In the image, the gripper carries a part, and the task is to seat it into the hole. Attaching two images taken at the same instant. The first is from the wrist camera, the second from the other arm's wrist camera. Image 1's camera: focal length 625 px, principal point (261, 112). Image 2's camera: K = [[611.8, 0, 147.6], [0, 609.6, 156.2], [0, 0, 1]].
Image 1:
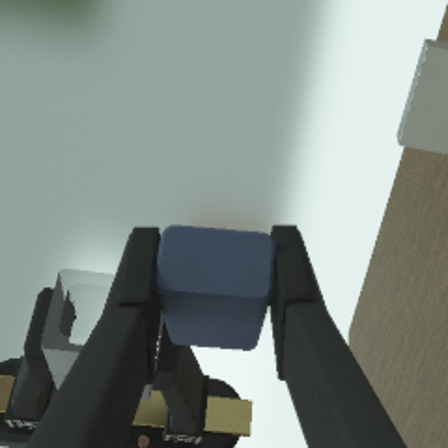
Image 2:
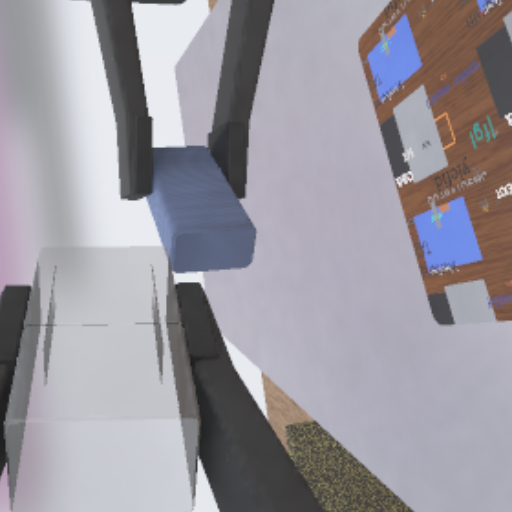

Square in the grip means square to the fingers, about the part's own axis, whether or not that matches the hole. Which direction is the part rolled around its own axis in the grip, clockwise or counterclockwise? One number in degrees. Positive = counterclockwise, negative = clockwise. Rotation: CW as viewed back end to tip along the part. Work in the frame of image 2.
-5.9

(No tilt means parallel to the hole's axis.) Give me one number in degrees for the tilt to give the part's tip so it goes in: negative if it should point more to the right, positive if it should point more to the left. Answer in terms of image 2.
+5.6°

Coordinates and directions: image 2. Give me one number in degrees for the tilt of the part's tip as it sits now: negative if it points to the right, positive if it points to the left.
-5.6°

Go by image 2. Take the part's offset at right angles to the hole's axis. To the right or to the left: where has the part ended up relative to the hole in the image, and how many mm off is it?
To the right, 31 mm

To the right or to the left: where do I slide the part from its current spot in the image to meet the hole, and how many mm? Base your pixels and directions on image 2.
To the left, 31 mm

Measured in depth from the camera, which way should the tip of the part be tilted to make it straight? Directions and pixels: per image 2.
Toward the camera

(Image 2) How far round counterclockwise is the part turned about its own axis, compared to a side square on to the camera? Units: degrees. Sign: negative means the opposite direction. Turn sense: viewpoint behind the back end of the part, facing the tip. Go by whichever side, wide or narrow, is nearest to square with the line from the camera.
+25.1
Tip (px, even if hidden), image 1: (215, 320)
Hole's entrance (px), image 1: (107, 312)
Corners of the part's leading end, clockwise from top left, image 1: (178, 293), (258, 299), (254, 348), (172, 342)
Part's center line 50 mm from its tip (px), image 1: (215, 265)
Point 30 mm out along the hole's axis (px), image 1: (105, 275)
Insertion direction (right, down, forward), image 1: [-0.18, 0.57, 0.80]
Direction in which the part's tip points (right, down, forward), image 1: [-0.06, 0.52, 0.85]
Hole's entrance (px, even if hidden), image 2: (104, 286)
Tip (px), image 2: (214, 251)
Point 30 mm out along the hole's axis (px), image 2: (104, 230)
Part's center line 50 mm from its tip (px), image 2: (175, 168)
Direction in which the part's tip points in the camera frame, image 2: [0.18, 0.45, -0.88]
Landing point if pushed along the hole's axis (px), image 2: (222, 275)
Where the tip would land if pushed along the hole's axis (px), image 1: (210, 333)

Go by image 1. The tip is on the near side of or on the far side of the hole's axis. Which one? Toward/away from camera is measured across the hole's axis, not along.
Near side

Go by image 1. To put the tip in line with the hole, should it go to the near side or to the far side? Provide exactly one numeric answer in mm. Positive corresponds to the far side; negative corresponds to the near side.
+2
